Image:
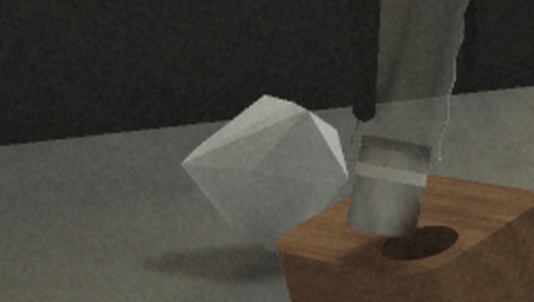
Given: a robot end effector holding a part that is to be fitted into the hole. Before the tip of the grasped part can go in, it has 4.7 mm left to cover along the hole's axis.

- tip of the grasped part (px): [380, 233]
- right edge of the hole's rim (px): [458, 233]
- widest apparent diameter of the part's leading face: 67 px
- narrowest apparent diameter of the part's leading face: 3 px
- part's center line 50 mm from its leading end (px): [413, 53]
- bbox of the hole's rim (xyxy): [380, 225, 458, 260]
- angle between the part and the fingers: 35°
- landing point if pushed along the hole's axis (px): [383, 248]
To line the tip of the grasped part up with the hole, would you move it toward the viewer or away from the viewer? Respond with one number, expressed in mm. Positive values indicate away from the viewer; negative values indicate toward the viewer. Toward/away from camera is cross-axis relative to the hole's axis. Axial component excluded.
-2
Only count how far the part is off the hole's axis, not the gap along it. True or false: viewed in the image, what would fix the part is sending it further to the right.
True
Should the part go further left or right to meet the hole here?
right
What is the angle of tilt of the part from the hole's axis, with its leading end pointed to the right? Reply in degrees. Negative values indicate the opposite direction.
-23
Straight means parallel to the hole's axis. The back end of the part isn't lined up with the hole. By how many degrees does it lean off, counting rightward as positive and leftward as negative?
+23°
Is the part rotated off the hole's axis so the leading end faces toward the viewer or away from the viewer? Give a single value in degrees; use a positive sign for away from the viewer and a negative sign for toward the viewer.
-20
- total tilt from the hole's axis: 30°
